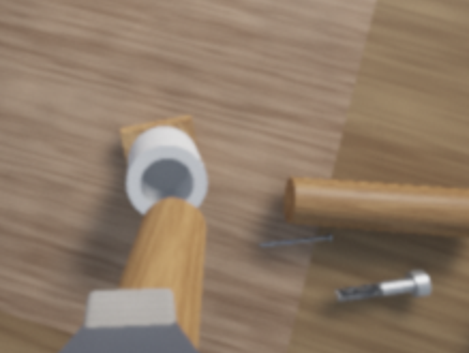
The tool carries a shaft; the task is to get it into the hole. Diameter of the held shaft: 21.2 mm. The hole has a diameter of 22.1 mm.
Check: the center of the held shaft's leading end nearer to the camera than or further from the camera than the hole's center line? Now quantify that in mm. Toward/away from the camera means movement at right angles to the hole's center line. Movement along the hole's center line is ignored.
further, 1 mm
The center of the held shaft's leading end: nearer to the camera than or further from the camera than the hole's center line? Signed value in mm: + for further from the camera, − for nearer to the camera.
1
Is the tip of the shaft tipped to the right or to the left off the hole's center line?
right
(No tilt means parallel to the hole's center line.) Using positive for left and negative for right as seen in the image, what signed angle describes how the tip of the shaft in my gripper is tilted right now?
-10°
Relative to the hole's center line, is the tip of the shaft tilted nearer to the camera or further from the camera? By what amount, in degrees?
0°
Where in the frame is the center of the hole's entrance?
(166, 183)
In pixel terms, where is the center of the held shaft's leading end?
(173, 227)
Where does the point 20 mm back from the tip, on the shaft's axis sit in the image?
(167, 258)
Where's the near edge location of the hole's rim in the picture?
(162, 158)
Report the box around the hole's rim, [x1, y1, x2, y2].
[140, 158, 193, 208]
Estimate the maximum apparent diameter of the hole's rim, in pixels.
54 px
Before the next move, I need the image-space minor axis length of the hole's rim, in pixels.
51 px
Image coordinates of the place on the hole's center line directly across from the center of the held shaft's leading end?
(174, 225)
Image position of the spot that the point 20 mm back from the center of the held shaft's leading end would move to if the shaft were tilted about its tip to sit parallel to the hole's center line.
(178, 257)
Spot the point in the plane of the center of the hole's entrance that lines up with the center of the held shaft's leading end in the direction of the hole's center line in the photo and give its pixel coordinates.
(166, 186)
